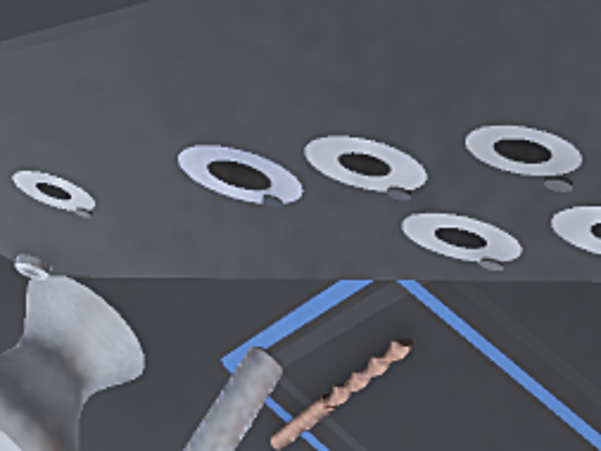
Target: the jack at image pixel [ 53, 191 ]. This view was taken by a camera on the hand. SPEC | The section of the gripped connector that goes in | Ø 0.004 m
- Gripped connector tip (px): (269, 355)
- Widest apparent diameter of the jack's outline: 38 px
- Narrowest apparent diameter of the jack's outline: 12 px
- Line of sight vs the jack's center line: 71°
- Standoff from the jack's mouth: 10 mm
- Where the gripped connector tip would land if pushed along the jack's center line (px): (286, 267)

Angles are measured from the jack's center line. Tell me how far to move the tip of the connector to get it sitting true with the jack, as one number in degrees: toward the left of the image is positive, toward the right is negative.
20°

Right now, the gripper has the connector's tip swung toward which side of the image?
Right
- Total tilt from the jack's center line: 20°
